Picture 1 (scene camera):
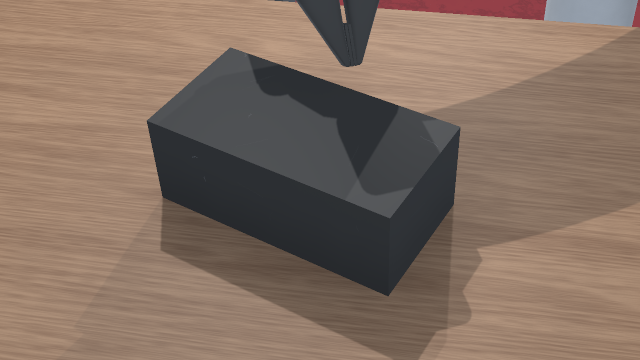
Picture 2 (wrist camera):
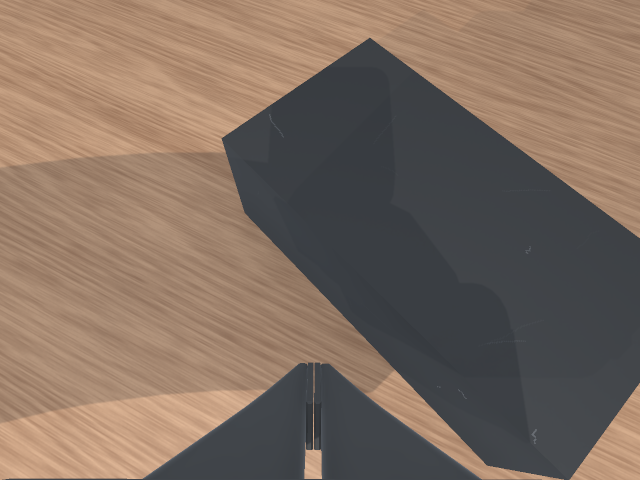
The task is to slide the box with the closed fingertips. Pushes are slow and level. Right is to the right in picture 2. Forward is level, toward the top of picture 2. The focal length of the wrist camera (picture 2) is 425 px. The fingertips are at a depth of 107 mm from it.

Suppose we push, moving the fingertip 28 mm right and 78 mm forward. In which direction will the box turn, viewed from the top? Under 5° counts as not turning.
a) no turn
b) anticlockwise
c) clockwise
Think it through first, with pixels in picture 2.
The push goes from (313, 382) to (401, 133).
In picture 2, it goes mostly up.
The center of mass is at (426, 242). Projected to the push's height, it's at (438, 222).
The push's line passes left of the center of mass.
Pushing up, left of the center of mass, turns it clockwise.
Answer: c

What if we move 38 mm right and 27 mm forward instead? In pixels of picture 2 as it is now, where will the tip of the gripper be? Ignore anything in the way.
(449, 282)

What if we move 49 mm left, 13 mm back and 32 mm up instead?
(21, 441)

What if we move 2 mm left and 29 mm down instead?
(307, 393)
